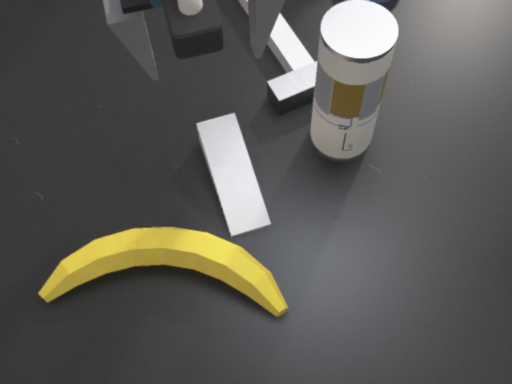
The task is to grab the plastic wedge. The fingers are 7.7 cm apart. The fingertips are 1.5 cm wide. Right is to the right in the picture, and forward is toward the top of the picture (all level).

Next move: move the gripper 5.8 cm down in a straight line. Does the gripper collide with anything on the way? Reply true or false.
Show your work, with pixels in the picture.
Path of the gripper's tip: [205, 62] to [211, 106]
Height above the table: 7.8 cm to 2.0 cm
Nothing is in the way.
Answer: false
